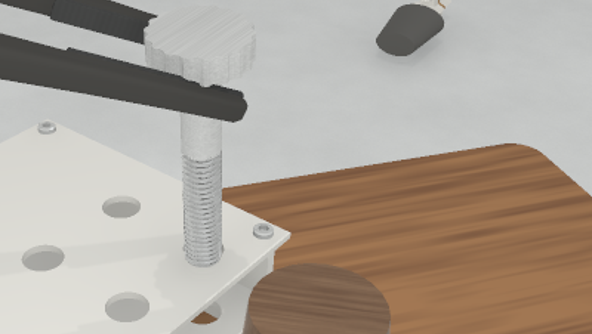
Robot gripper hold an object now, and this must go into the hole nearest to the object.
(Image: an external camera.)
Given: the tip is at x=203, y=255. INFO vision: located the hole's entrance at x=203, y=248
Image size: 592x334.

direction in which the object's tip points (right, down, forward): [0.00, 0.74, 0.67]
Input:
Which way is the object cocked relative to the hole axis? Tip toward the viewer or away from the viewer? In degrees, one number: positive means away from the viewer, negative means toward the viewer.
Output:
4
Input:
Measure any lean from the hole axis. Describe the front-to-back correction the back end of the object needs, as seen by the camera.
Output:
Leaning away from the camera
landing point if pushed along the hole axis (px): x=203, y=257
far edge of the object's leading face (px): x=203, y=243
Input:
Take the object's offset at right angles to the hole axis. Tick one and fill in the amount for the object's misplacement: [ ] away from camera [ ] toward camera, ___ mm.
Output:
Toward camera, 4 mm
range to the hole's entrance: 22.8 cm
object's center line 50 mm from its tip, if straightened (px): x=206, y=86
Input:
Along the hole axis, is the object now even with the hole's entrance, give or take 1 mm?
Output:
yes
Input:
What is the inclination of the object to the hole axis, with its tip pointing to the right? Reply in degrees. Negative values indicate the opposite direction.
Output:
1
